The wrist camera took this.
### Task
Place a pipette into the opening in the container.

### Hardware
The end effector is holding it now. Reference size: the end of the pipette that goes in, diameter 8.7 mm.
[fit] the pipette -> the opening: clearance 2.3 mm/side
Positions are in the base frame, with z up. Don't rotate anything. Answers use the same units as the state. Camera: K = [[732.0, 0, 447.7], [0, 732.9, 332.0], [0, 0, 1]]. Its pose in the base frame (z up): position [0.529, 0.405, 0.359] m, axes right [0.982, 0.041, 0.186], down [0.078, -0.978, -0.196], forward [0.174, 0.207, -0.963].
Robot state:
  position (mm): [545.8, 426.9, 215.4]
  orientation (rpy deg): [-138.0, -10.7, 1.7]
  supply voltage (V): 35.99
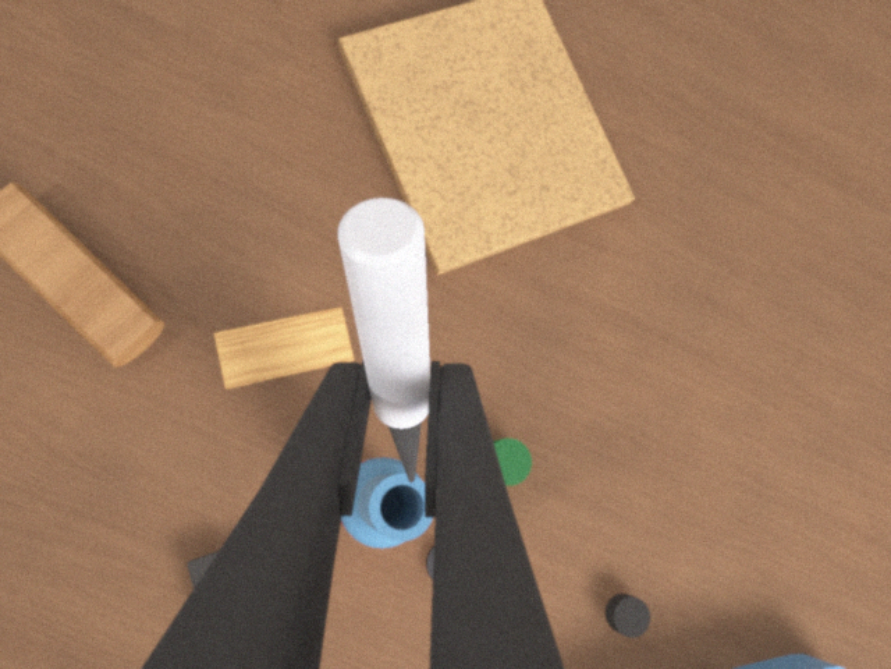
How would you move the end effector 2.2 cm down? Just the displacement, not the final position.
[0.0, 0.0, -22.0]
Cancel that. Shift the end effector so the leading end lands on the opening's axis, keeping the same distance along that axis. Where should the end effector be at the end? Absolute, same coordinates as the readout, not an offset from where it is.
[547.7, 418.9, 215.4]
